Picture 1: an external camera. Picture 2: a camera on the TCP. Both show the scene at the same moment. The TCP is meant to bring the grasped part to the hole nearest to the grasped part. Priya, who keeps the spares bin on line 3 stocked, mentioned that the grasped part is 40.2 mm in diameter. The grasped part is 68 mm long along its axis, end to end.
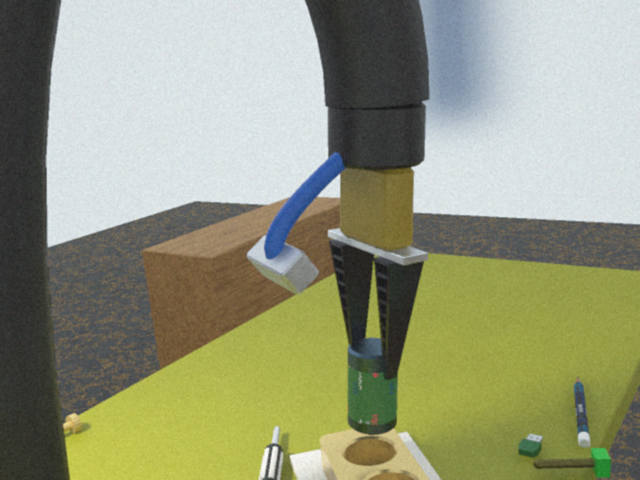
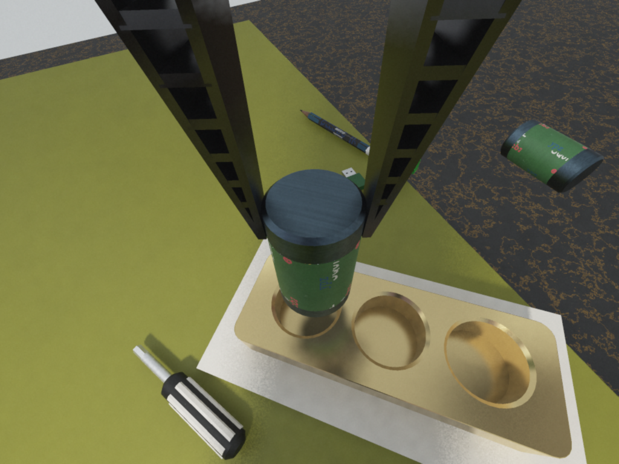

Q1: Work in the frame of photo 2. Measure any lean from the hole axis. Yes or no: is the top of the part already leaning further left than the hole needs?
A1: no

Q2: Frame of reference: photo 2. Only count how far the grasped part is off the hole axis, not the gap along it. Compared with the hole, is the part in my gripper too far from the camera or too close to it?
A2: It's too close to the camera.

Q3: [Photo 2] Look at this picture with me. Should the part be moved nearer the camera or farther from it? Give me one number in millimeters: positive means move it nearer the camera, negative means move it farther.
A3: -1.5 mm

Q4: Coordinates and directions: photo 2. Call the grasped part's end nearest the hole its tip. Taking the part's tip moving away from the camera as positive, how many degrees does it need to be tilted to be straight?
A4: 3°

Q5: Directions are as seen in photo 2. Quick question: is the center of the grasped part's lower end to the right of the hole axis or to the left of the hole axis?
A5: Right

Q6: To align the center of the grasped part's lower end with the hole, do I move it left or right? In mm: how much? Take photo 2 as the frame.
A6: 7.0 mm left

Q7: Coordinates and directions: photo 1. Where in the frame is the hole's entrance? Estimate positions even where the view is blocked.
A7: [369, 450]

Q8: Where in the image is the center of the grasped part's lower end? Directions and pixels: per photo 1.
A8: [372, 423]

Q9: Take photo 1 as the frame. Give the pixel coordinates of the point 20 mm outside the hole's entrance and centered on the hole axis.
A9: [367, 428]

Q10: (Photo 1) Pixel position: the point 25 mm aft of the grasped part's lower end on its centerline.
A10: [372, 395]

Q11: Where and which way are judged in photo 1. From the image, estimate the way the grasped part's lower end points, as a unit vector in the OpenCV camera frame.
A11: [0.01, 0.97, 0.25]

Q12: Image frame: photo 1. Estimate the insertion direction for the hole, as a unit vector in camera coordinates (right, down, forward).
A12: [0.09, 0.96, 0.25]

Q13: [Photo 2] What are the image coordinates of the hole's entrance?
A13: [306, 301]

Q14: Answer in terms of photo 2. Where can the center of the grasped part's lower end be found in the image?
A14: [315, 284]

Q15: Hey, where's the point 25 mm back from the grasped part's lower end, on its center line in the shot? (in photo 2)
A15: [314, 261]

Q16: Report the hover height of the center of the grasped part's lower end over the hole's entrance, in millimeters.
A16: 27.8

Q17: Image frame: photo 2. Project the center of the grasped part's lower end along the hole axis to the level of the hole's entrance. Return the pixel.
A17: [317, 301]

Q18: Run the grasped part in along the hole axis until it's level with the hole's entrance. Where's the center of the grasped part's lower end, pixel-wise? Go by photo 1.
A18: [374, 453]

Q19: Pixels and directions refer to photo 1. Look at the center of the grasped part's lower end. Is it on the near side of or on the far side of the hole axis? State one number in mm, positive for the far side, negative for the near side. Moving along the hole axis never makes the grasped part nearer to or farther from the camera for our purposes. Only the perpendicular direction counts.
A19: -6.2

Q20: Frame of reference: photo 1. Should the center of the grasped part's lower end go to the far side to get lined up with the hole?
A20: Yes
